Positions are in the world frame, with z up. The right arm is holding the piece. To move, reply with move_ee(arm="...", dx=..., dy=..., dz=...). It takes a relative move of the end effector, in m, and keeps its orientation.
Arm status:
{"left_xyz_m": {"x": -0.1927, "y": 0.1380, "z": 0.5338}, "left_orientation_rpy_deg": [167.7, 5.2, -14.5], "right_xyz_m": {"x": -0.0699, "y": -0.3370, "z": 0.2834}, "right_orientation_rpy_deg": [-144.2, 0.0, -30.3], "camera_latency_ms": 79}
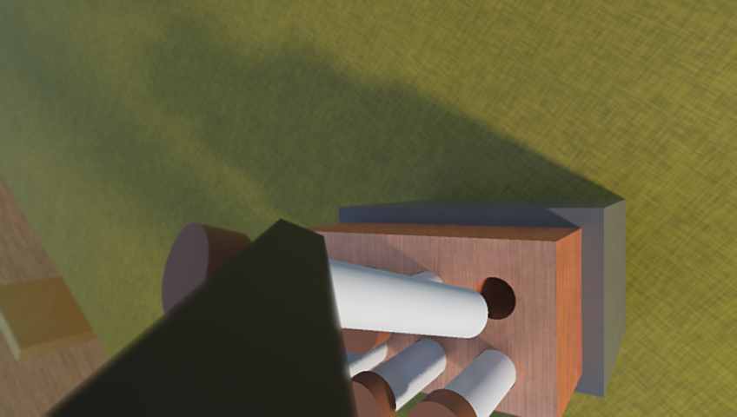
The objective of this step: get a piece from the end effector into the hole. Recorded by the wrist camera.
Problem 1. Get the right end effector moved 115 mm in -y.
move_ee(arm="right", dx=0.0000, dy=-0.1150, dz=0.0000)
